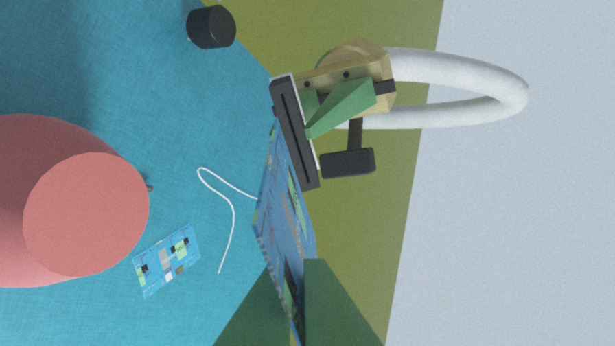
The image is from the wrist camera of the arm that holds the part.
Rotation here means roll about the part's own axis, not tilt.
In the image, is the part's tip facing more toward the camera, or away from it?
Away
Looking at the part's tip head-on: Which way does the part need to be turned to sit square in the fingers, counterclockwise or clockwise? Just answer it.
Counterclockwise
